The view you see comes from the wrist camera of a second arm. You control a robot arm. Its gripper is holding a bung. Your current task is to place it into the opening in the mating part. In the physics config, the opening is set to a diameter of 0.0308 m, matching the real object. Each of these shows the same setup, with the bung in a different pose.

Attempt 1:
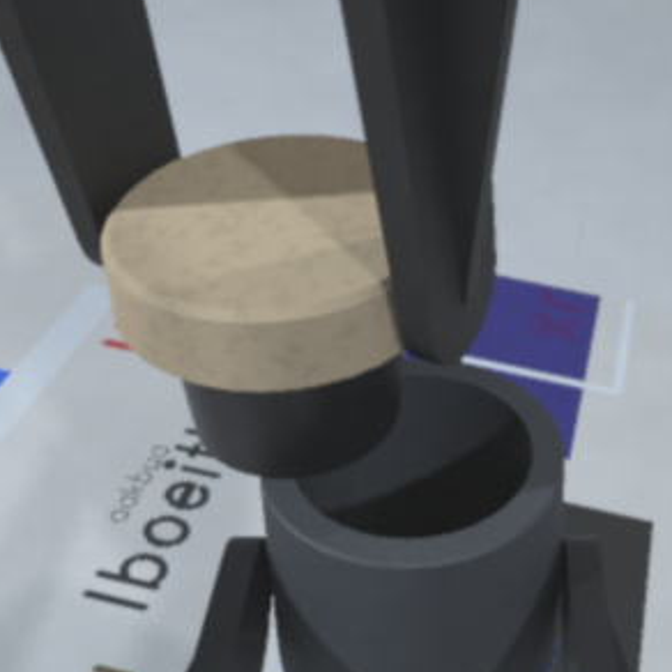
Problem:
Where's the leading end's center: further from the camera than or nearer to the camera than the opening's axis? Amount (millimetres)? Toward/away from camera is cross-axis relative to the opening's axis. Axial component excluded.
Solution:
10.0 mm further
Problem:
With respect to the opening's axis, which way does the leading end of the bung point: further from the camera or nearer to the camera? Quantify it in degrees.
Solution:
1.2° further
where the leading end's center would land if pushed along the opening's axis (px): [298, 409]
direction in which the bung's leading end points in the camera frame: [0.01, 0.87, 0.49]
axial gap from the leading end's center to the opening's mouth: 0.5 mm

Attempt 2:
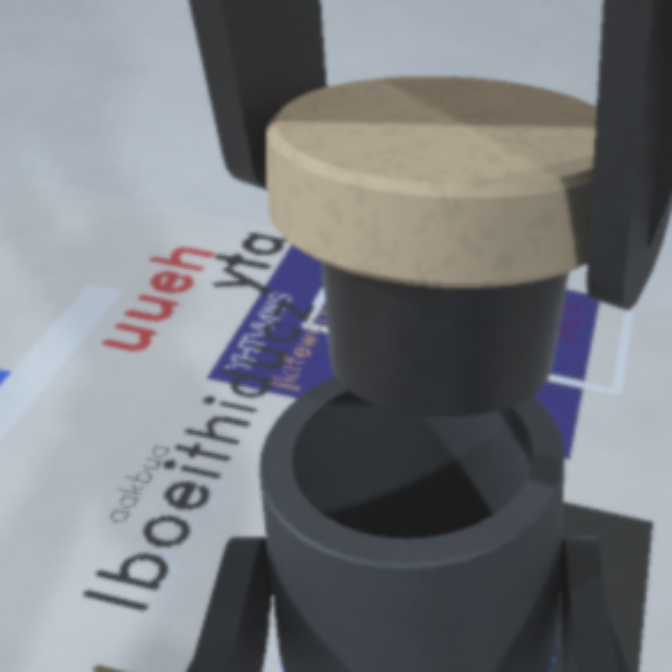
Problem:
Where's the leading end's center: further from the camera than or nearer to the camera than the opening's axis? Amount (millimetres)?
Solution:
0.7 mm further
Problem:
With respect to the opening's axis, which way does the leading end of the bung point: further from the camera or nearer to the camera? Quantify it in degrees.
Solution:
8.4° nearer
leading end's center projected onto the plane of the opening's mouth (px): [443, 445]
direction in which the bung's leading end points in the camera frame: [-0.05, 0.94, 0.33]
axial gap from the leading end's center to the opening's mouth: 13.9 mm

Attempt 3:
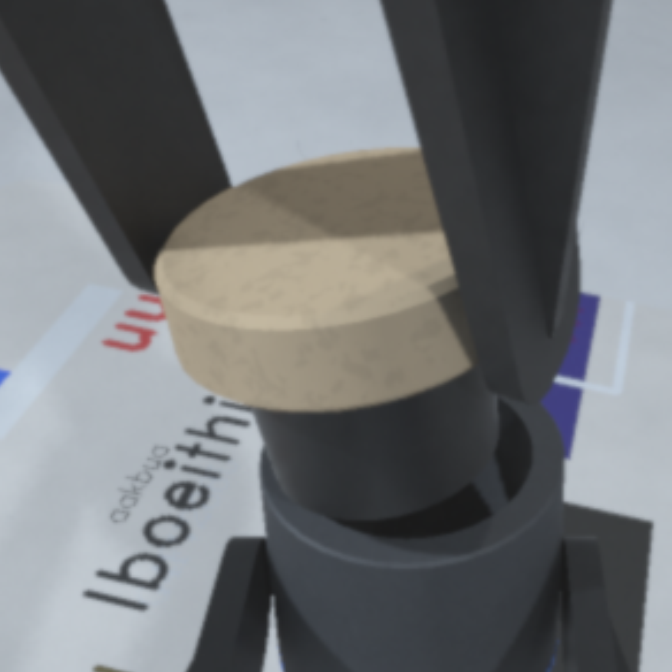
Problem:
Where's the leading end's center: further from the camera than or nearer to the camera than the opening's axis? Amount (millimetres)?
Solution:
5.9 mm nearer
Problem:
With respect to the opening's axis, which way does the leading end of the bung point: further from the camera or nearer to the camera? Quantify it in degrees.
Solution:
5.0° nearer
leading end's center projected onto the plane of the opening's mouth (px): [388, 483]
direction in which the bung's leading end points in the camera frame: [0.14, 0.91, 0.40]
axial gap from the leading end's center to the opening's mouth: 6.3 mm

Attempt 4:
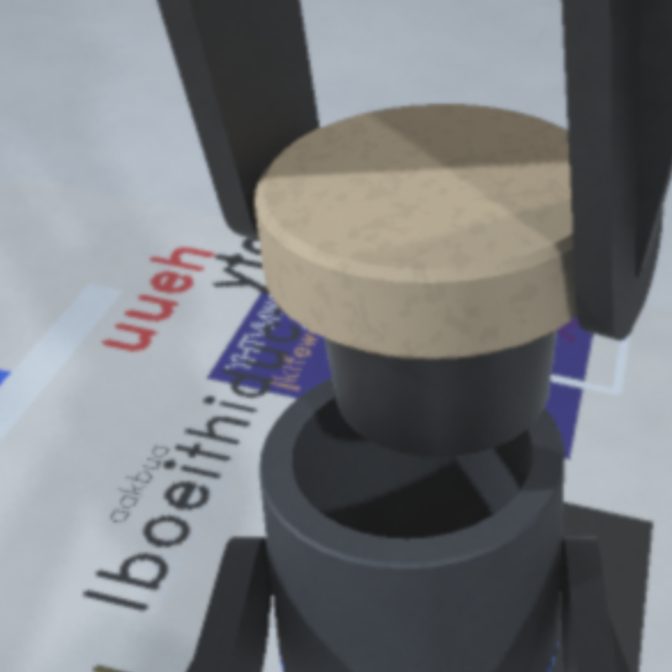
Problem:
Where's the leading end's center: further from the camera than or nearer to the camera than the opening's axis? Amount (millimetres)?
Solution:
3.9 mm further
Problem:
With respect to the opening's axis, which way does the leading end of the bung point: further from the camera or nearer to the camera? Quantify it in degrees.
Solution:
0.4° nearer
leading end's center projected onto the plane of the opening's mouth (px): [443, 428]
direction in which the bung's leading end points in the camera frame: [0.01, 0.89, 0.46]
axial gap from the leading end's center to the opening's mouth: 7.1 mm

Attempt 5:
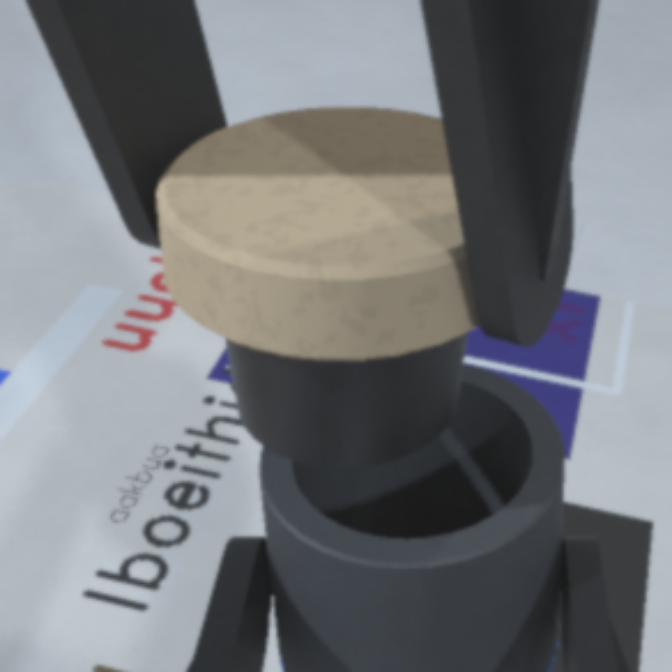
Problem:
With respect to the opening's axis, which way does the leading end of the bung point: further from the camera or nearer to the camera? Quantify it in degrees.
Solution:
2.2° nearer
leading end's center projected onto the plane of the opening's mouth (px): [352, 452]
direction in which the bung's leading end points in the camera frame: [-0.04, 0.90, 0.43]
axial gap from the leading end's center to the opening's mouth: 9.1 mm

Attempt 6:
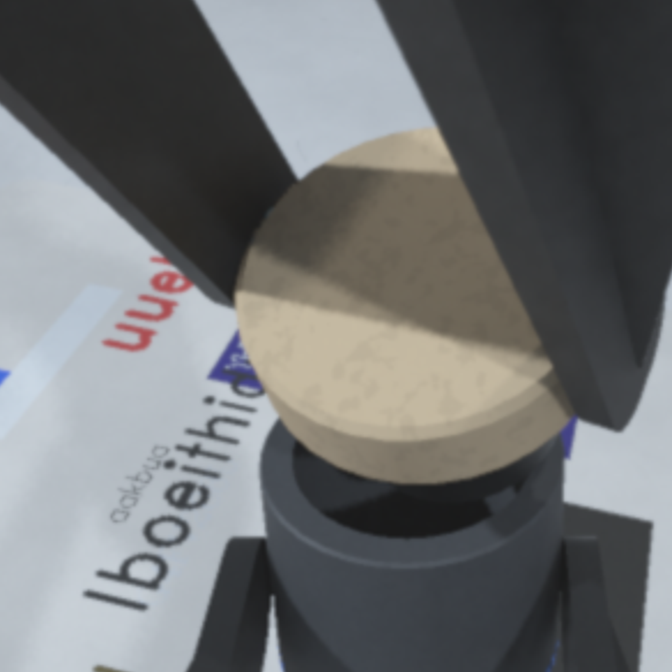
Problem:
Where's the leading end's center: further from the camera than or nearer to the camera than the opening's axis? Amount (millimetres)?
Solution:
2.6 mm further
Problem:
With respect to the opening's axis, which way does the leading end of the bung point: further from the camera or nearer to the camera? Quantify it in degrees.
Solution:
20.7° further
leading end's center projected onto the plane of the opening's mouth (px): [458, 435]
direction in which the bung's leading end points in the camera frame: [0.12, 0.65, 0.75]
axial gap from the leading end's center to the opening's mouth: 5.3 mm

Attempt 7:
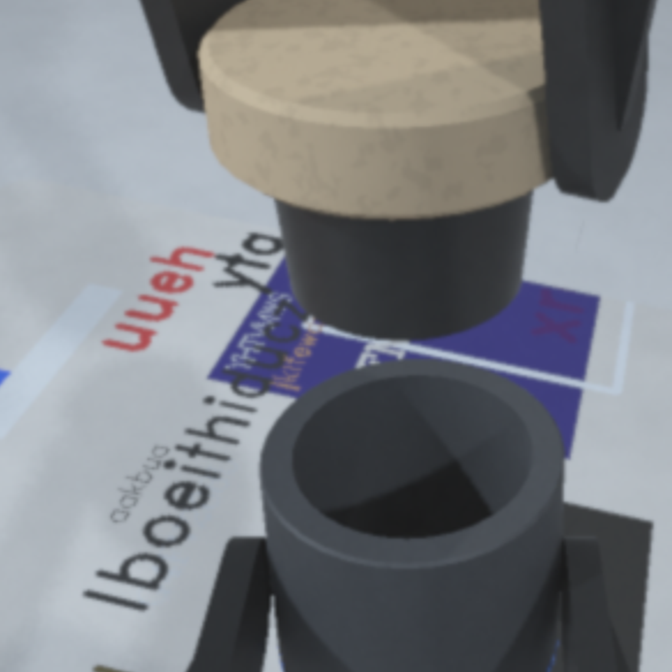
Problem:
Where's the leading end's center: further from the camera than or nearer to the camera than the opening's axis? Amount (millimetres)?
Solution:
0.0 mm
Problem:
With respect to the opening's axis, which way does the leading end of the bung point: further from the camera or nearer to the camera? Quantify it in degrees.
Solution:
0.0°
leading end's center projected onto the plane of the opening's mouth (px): [412, 450]
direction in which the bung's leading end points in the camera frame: [0.00, 0.88, 0.47]
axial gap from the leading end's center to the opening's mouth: 27.1 mm

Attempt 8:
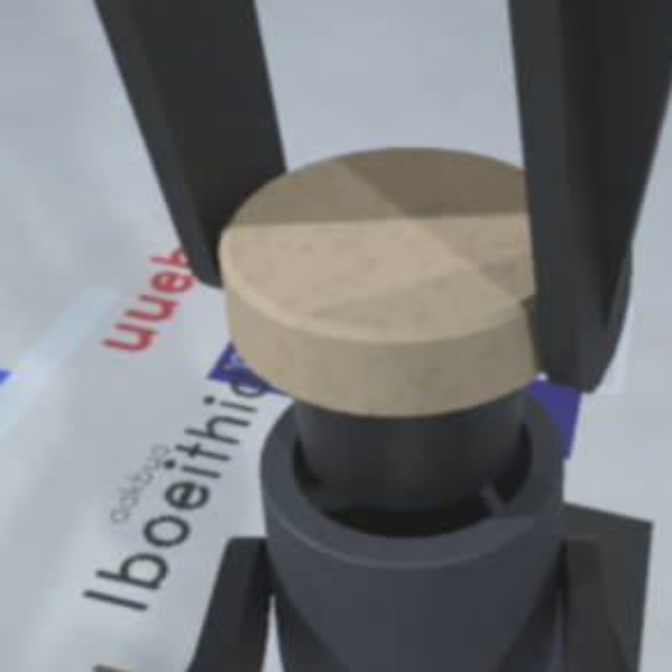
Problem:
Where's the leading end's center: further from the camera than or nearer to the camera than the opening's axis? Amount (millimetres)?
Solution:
0.0 mm
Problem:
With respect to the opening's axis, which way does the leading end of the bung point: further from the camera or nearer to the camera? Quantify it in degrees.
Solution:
0.0°
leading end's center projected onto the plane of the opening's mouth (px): [411, 450]
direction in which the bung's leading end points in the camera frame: [0.00, 0.88, 0.47]
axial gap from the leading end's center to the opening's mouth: 2.9 mm
